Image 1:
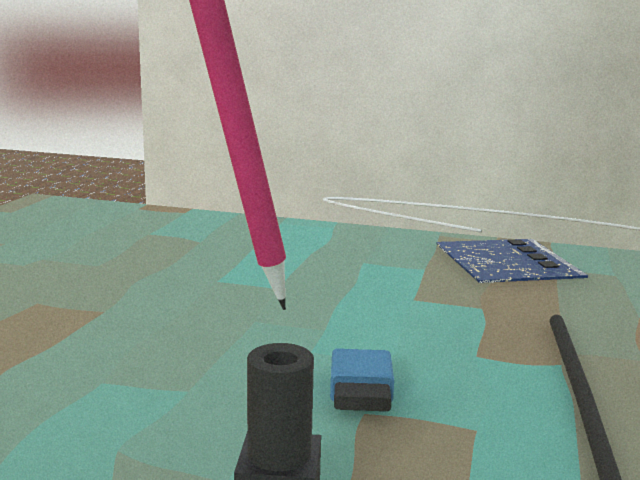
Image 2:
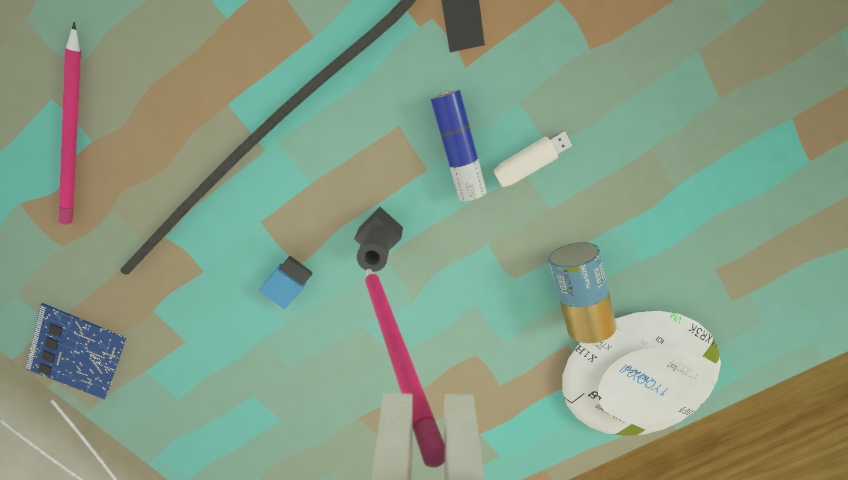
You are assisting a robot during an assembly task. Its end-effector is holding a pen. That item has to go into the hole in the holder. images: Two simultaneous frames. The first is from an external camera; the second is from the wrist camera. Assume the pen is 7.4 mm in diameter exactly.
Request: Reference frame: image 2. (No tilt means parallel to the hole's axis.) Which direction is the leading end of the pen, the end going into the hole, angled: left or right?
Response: left
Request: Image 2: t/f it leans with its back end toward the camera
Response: true
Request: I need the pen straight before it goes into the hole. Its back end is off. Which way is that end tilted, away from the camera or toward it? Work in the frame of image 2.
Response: Toward the camera.
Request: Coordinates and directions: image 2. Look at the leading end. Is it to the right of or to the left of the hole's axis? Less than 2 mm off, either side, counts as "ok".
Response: ok
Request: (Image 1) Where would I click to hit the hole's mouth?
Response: [280, 356]
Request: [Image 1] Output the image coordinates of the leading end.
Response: [284, 309]
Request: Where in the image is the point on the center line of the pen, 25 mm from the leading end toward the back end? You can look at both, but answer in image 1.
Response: [263, 225]
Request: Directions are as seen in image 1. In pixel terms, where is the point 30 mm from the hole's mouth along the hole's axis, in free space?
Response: [281, 249]
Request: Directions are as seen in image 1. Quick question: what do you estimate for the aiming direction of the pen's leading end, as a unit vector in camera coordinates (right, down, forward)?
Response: [0.19, 0.87, 0.46]
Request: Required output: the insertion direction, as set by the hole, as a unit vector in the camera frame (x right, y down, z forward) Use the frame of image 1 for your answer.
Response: [-0.02, 0.96, 0.29]
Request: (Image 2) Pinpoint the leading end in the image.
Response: [367, 267]
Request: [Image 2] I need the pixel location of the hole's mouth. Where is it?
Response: [371, 258]
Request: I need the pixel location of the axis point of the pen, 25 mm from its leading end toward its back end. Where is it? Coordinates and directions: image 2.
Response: [375, 288]
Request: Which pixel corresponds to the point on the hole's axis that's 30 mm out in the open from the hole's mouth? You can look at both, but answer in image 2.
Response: [364, 282]
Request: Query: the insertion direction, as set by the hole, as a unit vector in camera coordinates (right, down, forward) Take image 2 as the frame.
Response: [0.01, -0.38, 0.92]
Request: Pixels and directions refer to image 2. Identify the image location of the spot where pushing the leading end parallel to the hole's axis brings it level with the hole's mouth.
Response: [370, 257]
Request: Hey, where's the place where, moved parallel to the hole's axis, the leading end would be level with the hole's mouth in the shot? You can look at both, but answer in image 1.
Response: [283, 356]
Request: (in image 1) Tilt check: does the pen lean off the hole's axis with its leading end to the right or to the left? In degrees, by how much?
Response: 13° right
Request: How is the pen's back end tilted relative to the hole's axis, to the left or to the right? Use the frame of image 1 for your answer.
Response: Left
